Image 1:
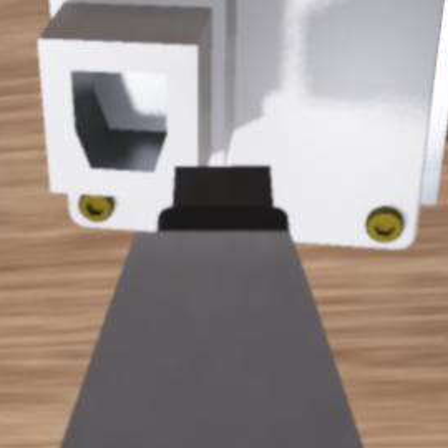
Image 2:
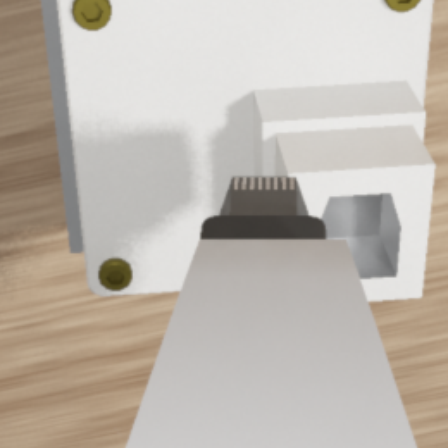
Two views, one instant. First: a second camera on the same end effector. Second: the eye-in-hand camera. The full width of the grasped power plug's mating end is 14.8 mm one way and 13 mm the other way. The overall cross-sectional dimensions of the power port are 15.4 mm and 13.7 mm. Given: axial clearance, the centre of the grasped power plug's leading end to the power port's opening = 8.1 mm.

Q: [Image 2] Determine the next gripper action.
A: Swing the grasped power plug's rear end 7° right, pivoting on its tip. Move the grasped power plug 12.6 mm right and 13.0 mm to the far side. Then guide it straight in.

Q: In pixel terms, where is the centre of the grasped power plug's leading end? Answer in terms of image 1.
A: (221,212)

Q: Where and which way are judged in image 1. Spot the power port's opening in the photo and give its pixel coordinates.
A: (120,122)

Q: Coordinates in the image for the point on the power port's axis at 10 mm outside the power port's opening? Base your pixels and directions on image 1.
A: (105,155)

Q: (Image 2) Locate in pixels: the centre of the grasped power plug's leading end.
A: (264,221)

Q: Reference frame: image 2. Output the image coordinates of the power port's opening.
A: (357,238)

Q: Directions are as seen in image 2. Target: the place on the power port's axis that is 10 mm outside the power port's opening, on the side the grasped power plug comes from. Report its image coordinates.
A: (370,271)

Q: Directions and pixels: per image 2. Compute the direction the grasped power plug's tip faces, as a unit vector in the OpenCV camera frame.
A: [0.07, -0.58, 0.81]

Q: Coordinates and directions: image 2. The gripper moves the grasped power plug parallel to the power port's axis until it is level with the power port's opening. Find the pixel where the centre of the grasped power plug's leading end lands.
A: (257,195)

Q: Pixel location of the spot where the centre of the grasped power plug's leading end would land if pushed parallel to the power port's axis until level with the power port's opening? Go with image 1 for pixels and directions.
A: (229,184)
